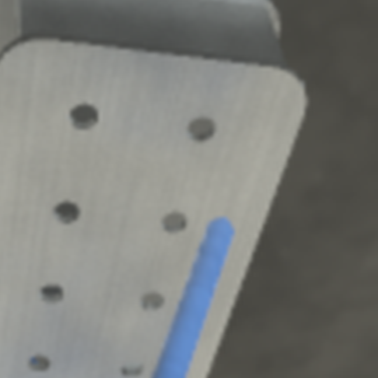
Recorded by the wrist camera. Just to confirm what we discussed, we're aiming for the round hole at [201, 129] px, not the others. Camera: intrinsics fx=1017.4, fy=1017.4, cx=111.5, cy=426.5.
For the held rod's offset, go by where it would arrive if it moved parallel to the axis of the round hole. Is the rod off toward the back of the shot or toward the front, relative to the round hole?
Toward the back
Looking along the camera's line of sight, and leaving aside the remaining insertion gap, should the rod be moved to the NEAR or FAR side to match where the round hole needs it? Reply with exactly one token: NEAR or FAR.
NEAR
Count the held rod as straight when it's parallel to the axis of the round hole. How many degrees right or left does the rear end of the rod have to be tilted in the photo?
19° right.
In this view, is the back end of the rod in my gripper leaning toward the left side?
Yes
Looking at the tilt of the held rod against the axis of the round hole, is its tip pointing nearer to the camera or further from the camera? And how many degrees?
9 degrees further
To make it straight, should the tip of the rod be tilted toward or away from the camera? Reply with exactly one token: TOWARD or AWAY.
TOWARD
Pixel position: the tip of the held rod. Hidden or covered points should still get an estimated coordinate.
[223, 221]
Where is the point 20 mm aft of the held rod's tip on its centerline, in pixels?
[193, 305]
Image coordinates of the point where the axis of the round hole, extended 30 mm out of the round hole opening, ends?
[231, 263]
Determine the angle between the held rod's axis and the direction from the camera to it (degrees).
36
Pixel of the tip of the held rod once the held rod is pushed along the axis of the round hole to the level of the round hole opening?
[211, 170]
